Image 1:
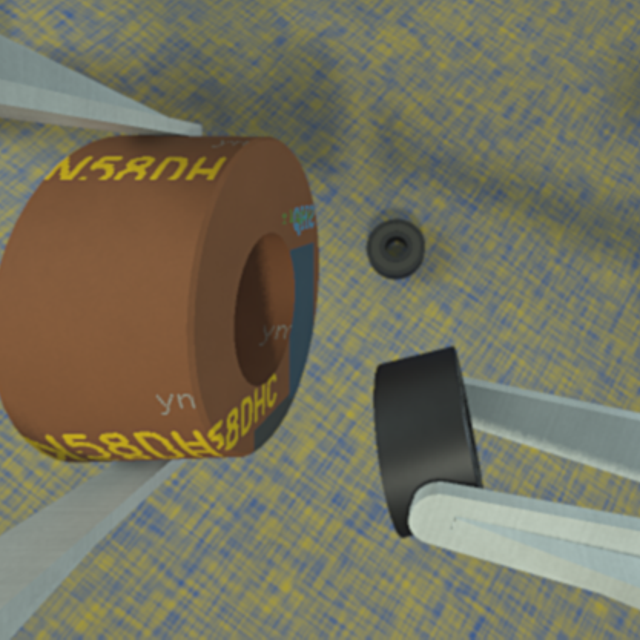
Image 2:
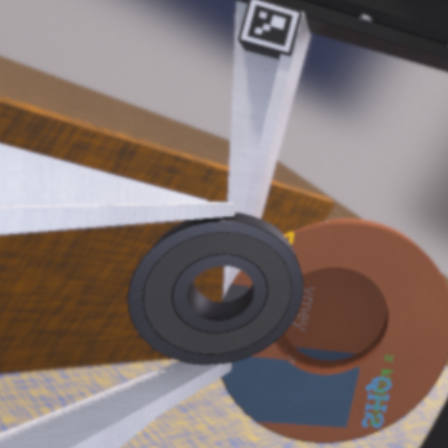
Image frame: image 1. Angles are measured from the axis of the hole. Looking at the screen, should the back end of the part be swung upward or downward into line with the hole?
downward

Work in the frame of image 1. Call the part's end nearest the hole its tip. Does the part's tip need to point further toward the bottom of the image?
No

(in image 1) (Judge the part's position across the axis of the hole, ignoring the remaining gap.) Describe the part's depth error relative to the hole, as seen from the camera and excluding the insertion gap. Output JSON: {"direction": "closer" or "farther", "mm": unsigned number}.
{"direction": "closer", "mm": 4.7}

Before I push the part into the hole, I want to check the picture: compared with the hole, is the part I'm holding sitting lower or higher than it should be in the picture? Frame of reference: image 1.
lower
